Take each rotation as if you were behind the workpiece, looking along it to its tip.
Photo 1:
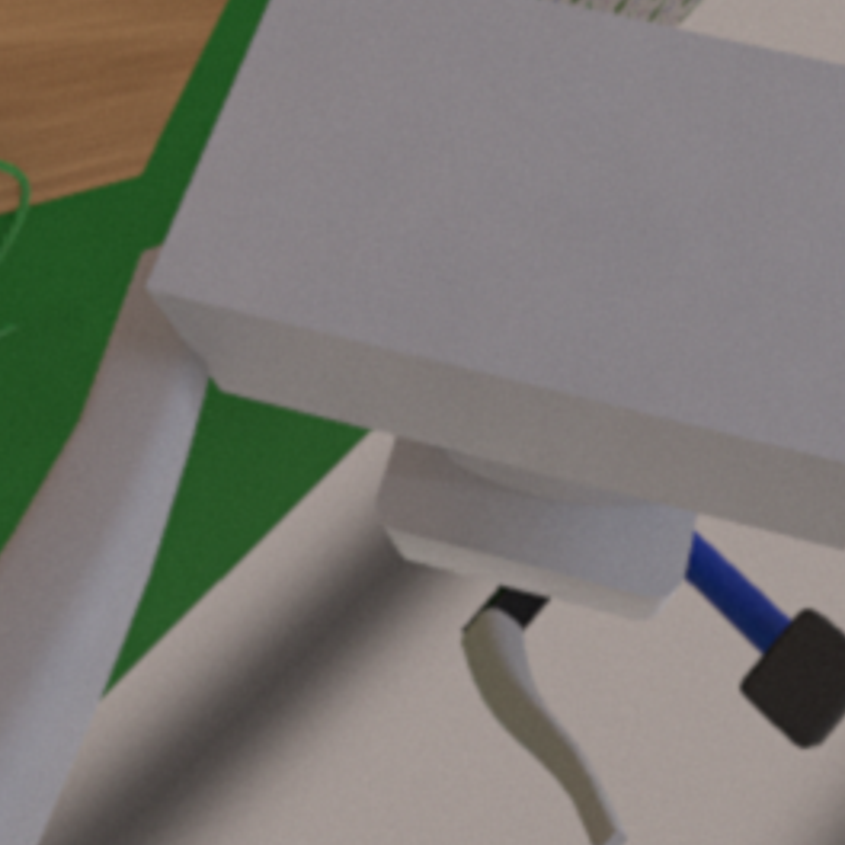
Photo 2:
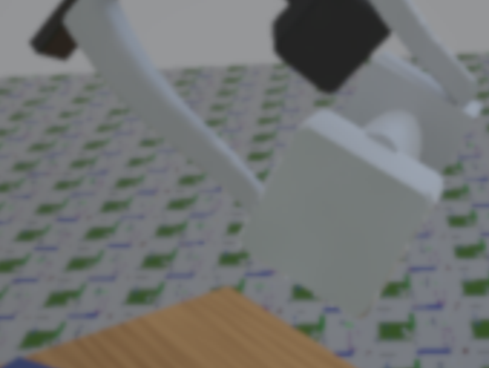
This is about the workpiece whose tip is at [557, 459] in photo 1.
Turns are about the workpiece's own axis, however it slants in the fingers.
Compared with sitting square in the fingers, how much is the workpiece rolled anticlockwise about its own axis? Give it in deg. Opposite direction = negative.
-15
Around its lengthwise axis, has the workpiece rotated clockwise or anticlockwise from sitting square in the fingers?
Clockwise
